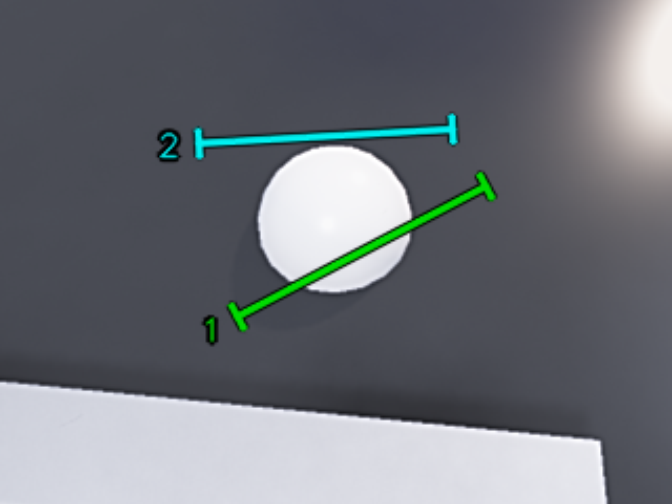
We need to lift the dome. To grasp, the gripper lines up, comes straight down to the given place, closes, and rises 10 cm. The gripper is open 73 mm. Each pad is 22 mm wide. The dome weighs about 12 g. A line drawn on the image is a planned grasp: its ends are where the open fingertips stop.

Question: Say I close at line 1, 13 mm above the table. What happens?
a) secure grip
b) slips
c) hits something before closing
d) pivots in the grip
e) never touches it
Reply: b
